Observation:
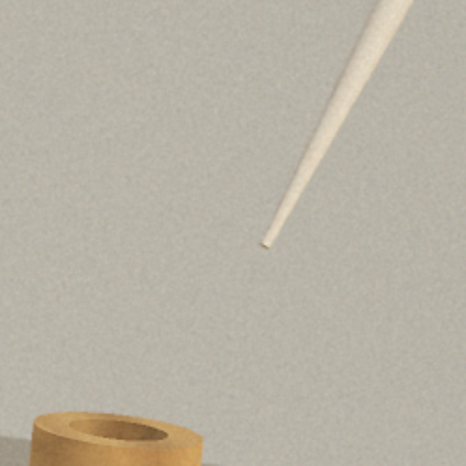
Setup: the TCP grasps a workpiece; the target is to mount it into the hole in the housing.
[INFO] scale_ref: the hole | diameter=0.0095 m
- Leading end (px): (264, 246)
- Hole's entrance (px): (118, 430)
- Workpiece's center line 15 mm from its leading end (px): (334, 113)
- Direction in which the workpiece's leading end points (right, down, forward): [-0.48, 0.87, -0.15]
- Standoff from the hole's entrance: 18 mm
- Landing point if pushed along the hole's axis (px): (242, 428)
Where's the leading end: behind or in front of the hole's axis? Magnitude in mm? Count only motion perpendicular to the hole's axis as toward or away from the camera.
8 mm behind
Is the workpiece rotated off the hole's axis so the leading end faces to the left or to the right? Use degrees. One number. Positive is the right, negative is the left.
-21
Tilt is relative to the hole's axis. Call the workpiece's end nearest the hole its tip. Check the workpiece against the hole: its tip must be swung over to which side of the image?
Right
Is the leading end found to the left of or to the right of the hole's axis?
Right
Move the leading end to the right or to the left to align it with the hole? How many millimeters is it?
12 mm left
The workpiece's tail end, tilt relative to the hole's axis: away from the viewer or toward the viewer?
Away
